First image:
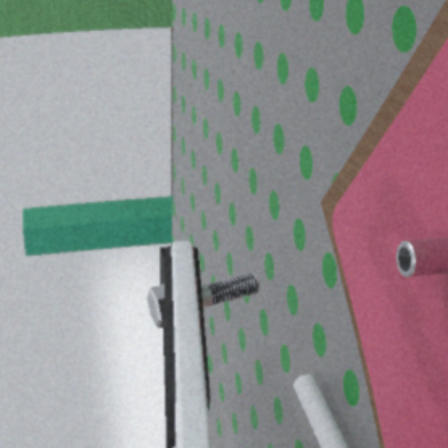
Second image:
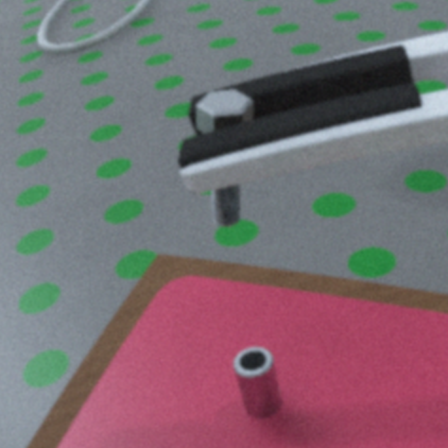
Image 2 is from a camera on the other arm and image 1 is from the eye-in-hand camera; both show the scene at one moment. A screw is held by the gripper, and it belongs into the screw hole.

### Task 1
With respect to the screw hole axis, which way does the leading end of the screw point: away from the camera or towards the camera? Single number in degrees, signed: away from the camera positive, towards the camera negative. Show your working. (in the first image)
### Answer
If it were straight, the screw would be seen about 73° from end-on
It's seen about 68° from end-on
Its rear end leans 73 - 68 = 5° towards the camera, so its leading end points away from the camera
So: 5
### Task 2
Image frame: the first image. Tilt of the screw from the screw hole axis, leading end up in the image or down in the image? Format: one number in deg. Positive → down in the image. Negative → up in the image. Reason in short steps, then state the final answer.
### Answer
Leading end at x=255, y=283
20 mm back along its center line: x=169, y=304
If it were straight, that would be at x=165, y=291
The difference has a component of 12.8 px down in the image
At about 4.74 px/mm, that's 12.8 / 4.74 = 2.7 mm
Its rear end leans asin(2.7 / 20) = 8° that way, so its leading end points up in the image
So: -8
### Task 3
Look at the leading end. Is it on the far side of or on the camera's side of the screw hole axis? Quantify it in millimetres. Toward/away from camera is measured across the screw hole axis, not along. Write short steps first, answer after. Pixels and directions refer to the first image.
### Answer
The first image: leading end at x=255, y=283, screw hole at x=404, y=259
The second image: leading end at x=226, y=219, screw hole at x=252, y=360
Let g be the gap along the axis, d the offset away from the first image's camera, and s the offset downward in the first image
s ≈ 2.2 mm
In the first image it looks 32.9 mm out along the axis: 0.86 g + 0.51 d = 32.9
In the second image it looks 25.4 mm out along the axis: 0.71 g - 0.42 d - 0.57 s = 25.4
Solving: g = 37.9 mm, d = 0.6 mm
So: far side, 0.6 mm
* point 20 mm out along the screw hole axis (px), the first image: x=329, y=266
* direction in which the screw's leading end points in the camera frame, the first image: [0.95, -0.23, 0.21]
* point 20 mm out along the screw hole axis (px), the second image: x=236, y=289
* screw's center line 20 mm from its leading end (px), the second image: x=224, y=120
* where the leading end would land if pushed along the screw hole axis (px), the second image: x=259, y=365
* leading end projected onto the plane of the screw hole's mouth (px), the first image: x=404, y=268
